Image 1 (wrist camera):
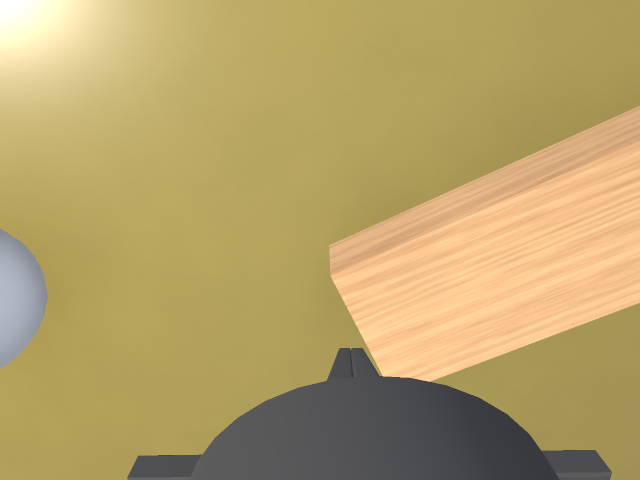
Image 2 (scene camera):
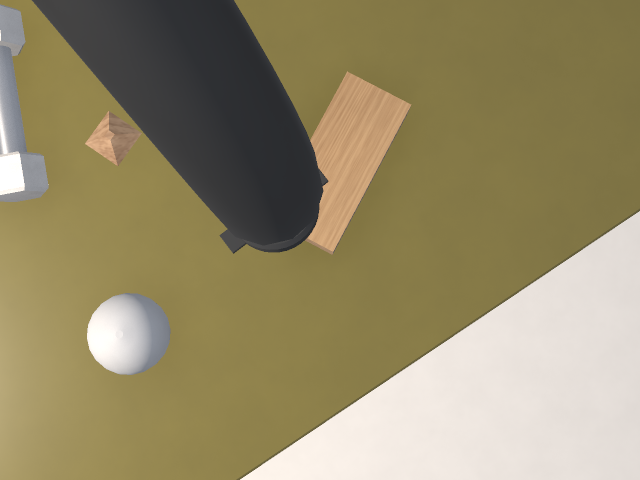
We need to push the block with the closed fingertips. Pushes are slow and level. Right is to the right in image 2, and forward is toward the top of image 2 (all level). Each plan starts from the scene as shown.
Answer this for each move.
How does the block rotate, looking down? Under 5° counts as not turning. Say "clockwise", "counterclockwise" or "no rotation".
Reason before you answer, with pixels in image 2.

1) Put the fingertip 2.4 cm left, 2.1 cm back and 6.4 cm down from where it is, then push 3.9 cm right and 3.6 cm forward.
Center of mass: [339, 164]
Path: [254, 248] to [297, 209]
Looking along the push, its line passes 0.3 cm right of the center of mass.
That leaves almost no lever to turn it.
Answer: no rotation

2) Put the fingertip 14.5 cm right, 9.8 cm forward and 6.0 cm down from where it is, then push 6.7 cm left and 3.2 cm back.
Center of mass: [339, 164]
Path: [441, 117] to [367, 151]
Looking along the push, its line passes 0.1 cm right of the center of mass.
The fingertip meets that side 53° from head-on, so it slides along it, and the force ends up right of the center of mass.
That turns it counterclockwise.
Answer: counterclockwise

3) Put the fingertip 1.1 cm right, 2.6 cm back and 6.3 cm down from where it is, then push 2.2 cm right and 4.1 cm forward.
Center of mass: [339, 164]
Path: [292, 253] to [317, 208]
The line of the push goes through the center of mass.
That leaves almost no lever to turn it.
Answer: no rotation
